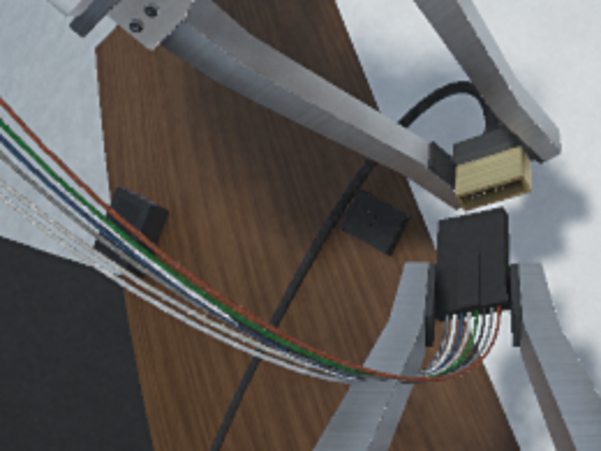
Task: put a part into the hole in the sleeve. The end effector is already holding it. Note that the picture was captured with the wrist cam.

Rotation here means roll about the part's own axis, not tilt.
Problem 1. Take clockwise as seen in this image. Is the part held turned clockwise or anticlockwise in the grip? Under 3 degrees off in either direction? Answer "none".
Anticlockwise
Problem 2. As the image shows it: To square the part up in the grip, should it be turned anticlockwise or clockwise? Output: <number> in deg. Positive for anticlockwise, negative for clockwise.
-21
